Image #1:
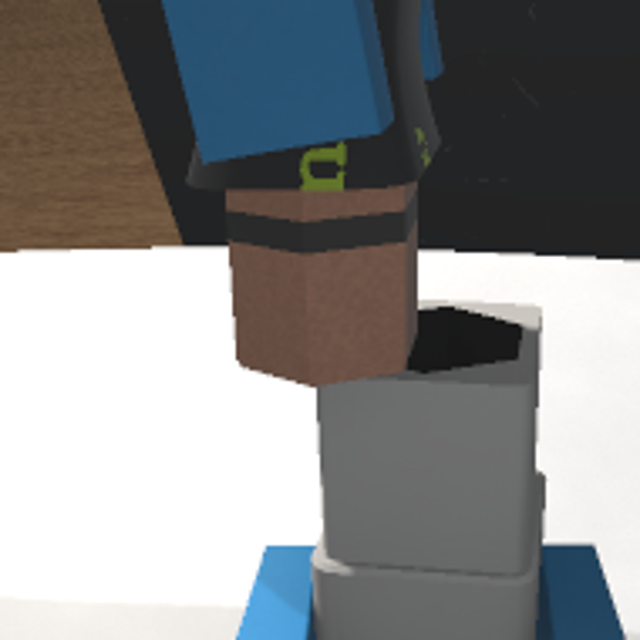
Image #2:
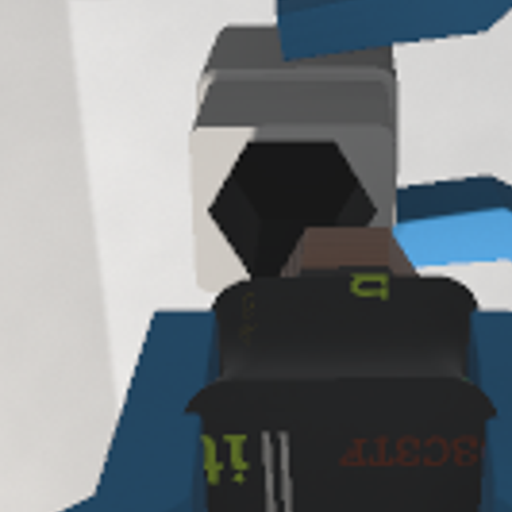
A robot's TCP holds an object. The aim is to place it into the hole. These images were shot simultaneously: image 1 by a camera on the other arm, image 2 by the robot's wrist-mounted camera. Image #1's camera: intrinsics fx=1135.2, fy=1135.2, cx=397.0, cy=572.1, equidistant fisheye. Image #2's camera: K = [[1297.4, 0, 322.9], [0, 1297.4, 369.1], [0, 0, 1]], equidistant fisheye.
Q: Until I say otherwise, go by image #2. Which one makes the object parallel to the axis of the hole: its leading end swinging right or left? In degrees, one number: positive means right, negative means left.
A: -1

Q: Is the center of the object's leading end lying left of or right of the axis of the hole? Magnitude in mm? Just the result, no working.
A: Right, 7 mm

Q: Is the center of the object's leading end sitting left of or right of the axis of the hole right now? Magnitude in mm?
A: Right, 7 mm

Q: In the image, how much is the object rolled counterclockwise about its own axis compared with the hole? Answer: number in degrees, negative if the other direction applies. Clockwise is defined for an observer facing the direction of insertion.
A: 2

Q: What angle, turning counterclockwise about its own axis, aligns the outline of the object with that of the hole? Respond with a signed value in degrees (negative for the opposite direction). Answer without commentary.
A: -2

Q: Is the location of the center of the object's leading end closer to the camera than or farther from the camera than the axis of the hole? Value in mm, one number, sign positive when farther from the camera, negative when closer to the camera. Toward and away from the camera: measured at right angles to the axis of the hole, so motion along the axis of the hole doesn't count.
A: 10

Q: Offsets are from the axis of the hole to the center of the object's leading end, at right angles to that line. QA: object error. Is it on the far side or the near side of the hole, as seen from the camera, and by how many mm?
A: Far side, 10 mm
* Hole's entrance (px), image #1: (436, 337)
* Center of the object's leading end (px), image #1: (329, 353)
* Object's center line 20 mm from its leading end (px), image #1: (322, 163)
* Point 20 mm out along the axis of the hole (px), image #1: (436, 155)
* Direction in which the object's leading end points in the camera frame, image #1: [0.01, 0.85, 0.52]
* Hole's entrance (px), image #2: (292, 210)
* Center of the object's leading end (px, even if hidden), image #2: (349, 288)
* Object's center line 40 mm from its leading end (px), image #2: (341, 454)
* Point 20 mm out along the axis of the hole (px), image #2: (285, 275)
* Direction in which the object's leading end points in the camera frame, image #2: [0.04, -0.46, 0.89]
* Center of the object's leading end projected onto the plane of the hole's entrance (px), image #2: (349, 286)
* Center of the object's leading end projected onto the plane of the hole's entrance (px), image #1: (329, 356)
